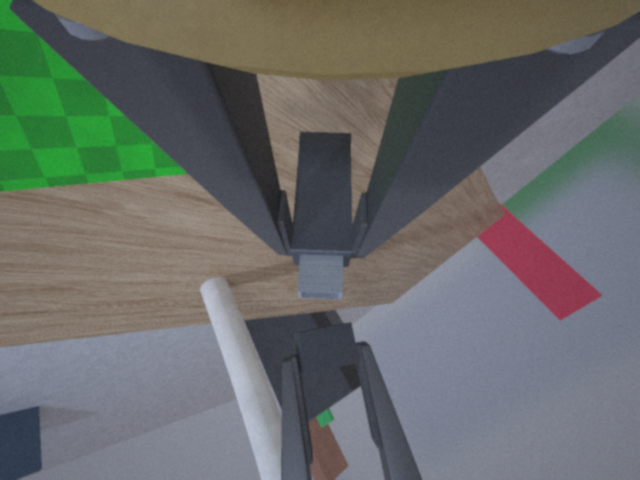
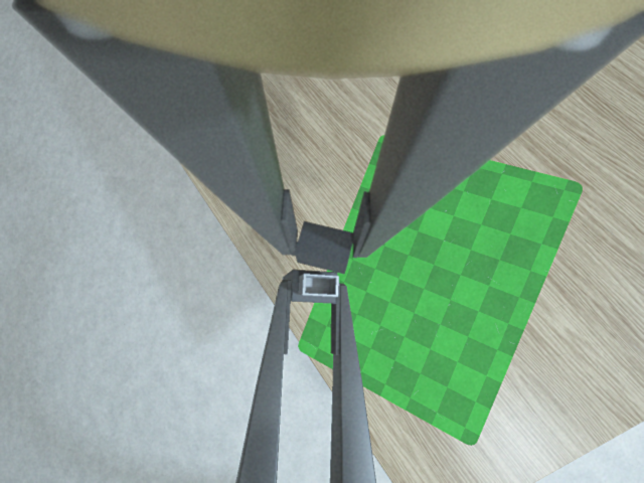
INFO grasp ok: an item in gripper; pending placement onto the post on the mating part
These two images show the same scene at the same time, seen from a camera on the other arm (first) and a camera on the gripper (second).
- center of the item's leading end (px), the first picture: (321, 327)
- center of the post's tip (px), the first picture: (320, 295)
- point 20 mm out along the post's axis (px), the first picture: (318, 351)
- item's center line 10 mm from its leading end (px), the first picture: (326, 353)
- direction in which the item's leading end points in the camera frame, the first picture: [-0.18, -0.94, 0.29]
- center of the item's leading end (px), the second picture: (324, 253)
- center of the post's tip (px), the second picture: (321, 285)
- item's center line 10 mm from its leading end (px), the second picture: (324, 246)
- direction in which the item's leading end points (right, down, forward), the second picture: [0.00, 0.33, 0.94]
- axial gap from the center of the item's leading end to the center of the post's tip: 9.6 mm
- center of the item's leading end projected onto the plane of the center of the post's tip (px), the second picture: (320, 256)
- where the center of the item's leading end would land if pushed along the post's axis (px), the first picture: (322, 304)

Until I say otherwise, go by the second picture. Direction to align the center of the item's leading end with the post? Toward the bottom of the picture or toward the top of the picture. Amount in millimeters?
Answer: 13.3 mm down

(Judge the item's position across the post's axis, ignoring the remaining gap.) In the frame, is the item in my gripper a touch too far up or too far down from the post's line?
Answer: up

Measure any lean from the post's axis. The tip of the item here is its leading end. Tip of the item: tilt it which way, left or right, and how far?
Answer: 12° to the left

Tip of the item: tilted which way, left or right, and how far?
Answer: 12° to the right

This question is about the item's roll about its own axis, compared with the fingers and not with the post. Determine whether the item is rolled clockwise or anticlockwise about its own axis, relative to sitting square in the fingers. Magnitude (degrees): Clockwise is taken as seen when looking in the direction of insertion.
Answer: 12° clockwise

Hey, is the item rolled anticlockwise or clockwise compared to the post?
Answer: clockwise

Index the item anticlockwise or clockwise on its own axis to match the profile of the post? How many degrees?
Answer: 12° anticlockwise

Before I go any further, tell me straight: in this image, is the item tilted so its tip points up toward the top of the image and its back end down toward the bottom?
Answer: No

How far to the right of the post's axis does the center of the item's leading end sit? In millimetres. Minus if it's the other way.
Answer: -0.4
